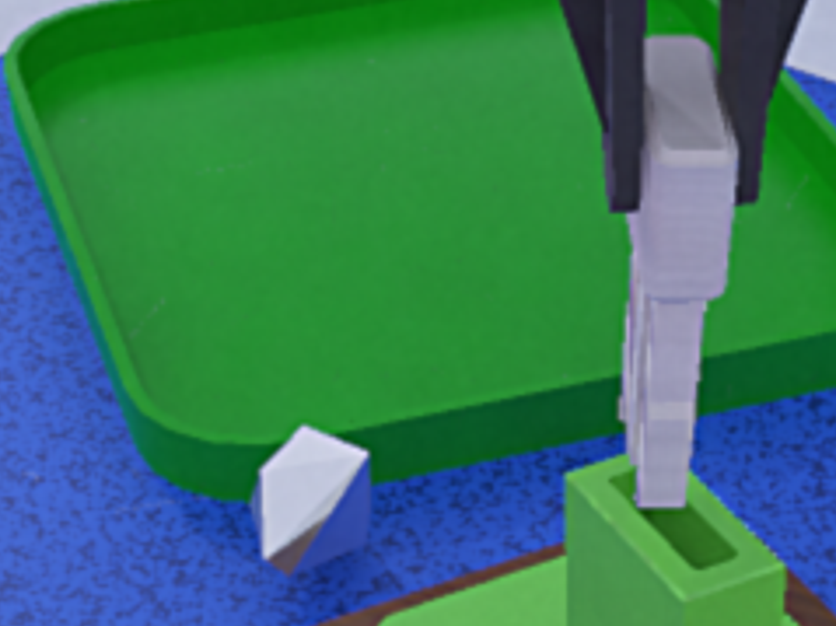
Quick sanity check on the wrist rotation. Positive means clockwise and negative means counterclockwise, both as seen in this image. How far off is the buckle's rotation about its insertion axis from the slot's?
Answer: 23°
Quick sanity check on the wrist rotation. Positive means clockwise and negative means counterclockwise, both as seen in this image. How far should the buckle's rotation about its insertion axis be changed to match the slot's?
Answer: -23°
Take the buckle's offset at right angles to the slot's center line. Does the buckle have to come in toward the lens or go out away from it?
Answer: in
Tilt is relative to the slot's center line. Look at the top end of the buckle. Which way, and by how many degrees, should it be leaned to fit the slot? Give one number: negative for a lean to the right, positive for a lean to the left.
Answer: +4°
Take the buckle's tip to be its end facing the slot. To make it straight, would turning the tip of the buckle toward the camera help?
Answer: Yes
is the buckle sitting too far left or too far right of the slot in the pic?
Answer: too far left
